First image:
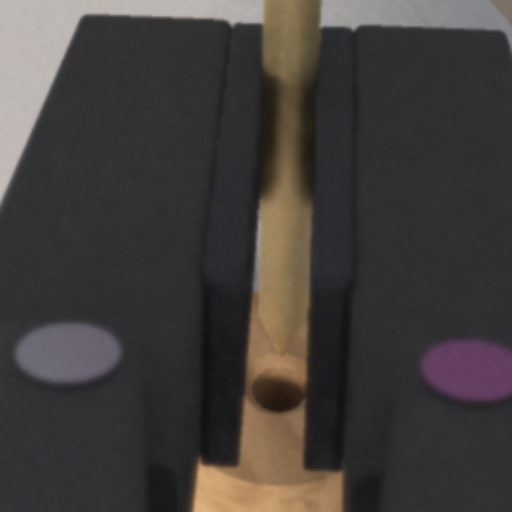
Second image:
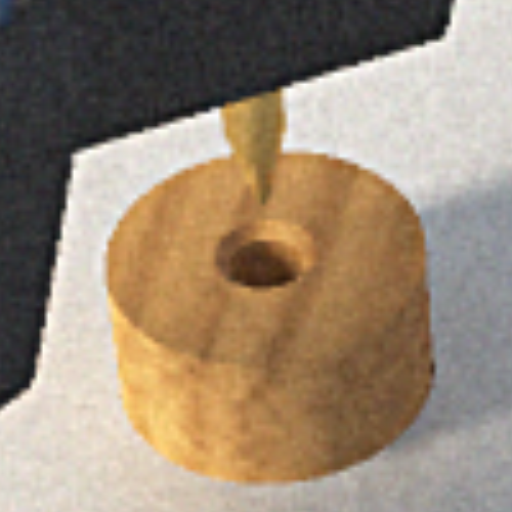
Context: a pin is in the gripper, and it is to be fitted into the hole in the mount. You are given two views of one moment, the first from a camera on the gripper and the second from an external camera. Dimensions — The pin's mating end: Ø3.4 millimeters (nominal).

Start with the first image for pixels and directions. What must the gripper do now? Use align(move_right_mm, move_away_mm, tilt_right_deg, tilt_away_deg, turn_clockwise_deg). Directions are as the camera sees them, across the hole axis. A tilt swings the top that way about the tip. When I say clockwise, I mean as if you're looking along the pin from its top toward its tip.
align(-0.1, -0.1, 0, 0, 0)
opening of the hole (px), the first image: [279, 384]
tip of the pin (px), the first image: [281, 353]
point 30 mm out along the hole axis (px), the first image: [290, 110]
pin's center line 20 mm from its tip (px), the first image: [287, 174]
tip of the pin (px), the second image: [262, 201]
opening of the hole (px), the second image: [265, 254]
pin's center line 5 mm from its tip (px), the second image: [254, 129]
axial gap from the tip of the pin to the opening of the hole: 3.7 mm
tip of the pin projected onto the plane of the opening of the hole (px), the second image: [267, 253]
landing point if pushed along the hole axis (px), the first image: [280, 382]
